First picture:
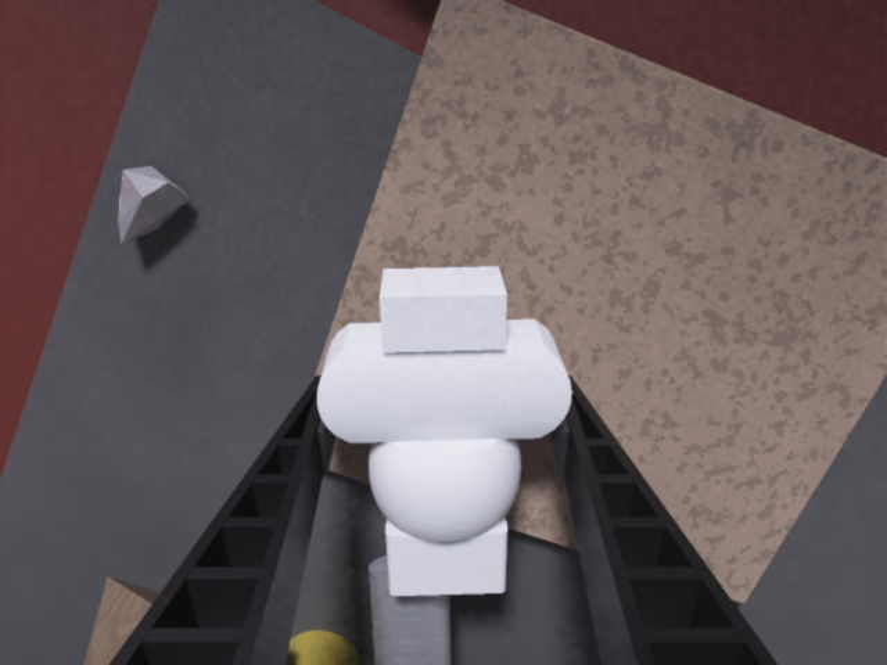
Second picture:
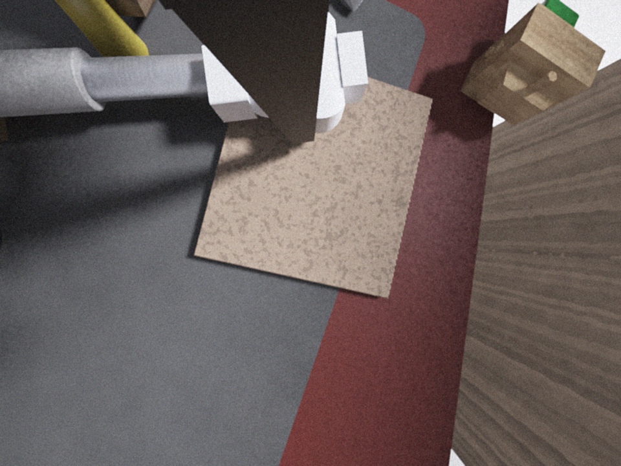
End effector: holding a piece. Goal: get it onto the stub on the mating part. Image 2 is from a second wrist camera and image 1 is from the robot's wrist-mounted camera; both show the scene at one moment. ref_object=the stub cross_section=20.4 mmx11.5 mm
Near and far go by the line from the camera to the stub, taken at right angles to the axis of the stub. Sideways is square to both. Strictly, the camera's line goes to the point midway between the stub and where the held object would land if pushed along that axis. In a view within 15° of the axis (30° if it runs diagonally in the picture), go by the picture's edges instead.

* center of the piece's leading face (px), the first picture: (446, 566)
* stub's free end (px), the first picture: (408, 566)
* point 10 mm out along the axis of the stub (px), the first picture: (407, 532)
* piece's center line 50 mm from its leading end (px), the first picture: (443, 391)
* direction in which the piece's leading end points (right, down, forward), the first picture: [0.01, 0.90, 0.43]
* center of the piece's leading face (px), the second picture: (213, 87)
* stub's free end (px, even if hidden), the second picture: (208, 74)
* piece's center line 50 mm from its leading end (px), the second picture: (311, 75)
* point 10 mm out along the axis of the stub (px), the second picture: (227, 73)
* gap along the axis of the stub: 3 mm
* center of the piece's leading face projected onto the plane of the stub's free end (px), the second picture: (207, 87)
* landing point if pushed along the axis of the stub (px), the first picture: (446, 576)

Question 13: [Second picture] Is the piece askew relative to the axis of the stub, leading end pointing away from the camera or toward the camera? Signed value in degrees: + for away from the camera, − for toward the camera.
+5

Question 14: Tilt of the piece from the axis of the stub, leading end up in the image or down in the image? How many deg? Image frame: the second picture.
down, 3°

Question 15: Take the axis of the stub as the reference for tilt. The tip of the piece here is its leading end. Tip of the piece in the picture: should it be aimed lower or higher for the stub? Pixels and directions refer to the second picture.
higher

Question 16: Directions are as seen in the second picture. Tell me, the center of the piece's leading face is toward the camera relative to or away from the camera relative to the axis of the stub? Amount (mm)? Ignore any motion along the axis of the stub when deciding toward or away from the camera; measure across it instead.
toward, 9 mm

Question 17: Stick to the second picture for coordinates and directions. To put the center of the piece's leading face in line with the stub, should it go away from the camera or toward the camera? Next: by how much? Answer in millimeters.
away, 9 mm
